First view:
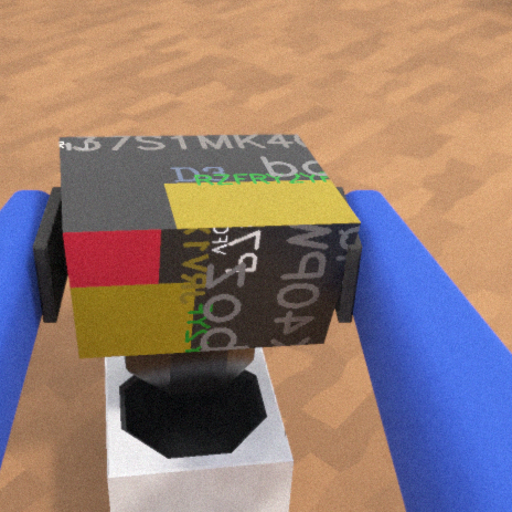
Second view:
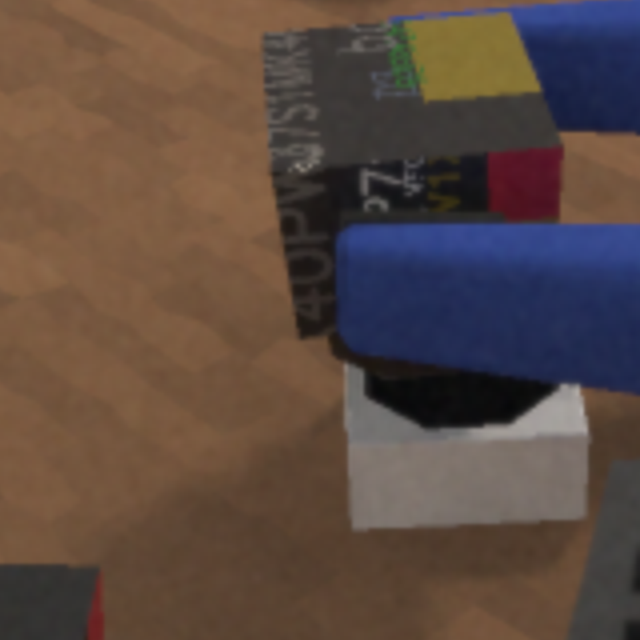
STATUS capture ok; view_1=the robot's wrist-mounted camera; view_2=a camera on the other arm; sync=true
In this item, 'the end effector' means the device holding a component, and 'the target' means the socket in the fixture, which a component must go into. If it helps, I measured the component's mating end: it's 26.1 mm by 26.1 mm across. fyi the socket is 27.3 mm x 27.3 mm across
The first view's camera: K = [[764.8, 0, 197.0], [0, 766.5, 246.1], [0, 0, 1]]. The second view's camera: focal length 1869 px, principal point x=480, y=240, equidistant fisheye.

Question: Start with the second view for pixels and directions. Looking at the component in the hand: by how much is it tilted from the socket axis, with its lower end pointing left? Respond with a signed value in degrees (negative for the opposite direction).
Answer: -2

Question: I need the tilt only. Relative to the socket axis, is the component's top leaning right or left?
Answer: Left

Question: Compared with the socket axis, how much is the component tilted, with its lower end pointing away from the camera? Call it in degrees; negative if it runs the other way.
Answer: -3

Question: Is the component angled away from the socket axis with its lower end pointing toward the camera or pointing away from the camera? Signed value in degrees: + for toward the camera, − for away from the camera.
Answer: 3

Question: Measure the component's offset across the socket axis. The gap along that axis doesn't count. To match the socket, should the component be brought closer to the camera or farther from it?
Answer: Farther

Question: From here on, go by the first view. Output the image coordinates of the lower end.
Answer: x=186, y=352

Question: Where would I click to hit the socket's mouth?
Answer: x=191, y=401

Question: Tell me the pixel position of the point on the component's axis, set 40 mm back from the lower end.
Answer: x=197, y=177

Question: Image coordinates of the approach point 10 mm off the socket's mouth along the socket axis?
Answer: x=191, y=364

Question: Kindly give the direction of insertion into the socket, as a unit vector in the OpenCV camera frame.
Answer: [0.00, 0.84, 0.55]

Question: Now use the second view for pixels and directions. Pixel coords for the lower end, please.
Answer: x=415, y=332

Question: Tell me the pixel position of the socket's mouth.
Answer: x=460, y=369

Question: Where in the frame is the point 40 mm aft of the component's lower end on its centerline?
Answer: x=400, y=86

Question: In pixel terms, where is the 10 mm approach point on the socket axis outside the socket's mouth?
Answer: x=460, y=314

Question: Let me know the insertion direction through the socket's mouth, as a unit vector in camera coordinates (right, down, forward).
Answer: [0.00, 0.85, 0.52]

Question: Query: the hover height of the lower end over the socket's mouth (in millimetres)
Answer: 7.3 mm

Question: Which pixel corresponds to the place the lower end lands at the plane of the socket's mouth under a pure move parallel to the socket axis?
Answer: x=416, y=372

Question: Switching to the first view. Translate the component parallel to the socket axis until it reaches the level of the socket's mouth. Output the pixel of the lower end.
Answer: x=186, y=378
